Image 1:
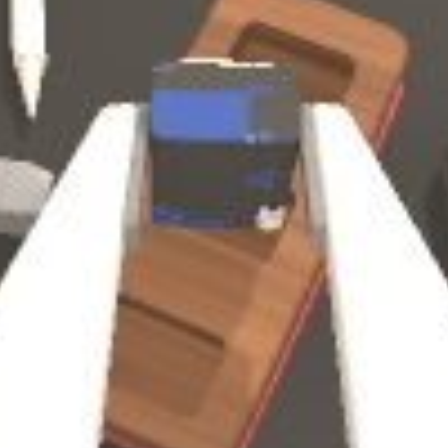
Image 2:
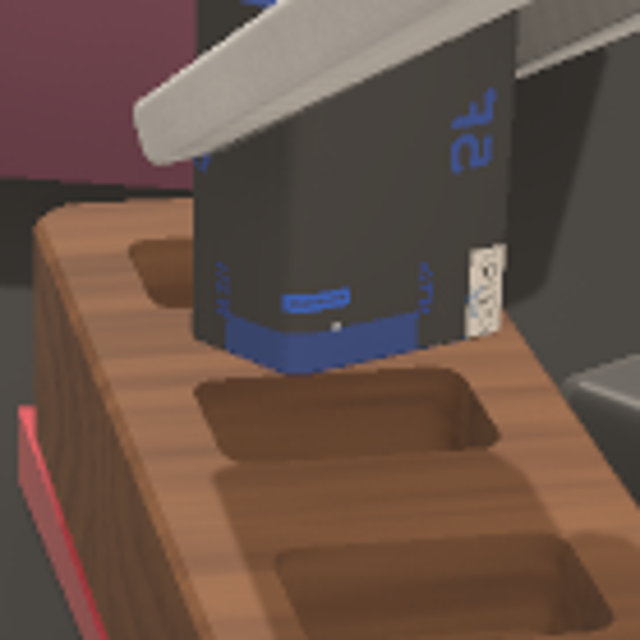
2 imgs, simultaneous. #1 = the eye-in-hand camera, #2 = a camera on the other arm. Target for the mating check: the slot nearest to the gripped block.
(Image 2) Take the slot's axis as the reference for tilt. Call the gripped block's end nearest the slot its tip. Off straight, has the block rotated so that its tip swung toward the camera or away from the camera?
Toward the camera
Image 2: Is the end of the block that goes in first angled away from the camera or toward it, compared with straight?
toward
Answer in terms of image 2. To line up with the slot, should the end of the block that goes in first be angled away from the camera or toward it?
away
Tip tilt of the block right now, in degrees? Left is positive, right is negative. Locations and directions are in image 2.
-2°
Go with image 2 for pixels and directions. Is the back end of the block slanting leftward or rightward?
It slants leftward.
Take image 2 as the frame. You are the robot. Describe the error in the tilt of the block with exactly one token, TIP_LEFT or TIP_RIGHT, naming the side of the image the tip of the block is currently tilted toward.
TIP_RIGHT
